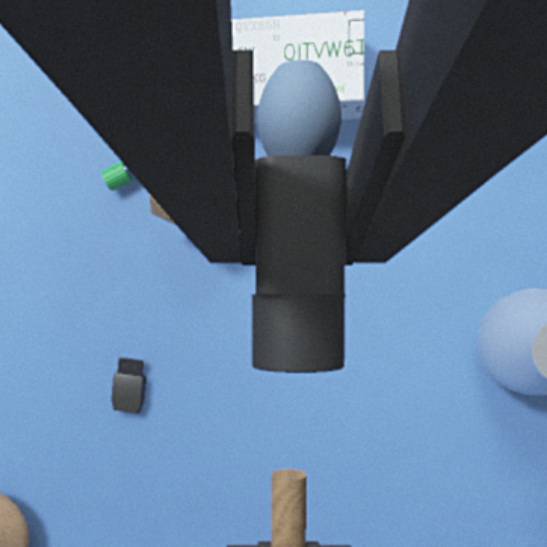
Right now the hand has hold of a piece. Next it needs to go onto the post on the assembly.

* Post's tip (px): (289, 474)
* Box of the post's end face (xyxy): [271, 469, 306, 479]
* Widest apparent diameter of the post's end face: 35 px
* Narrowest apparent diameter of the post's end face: 11 px
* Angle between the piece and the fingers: 70.8 deg
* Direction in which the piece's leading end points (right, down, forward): [0.00, 1.00, 0.08]
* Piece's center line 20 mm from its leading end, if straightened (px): (298, 248)
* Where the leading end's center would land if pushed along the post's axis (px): (297, 474)
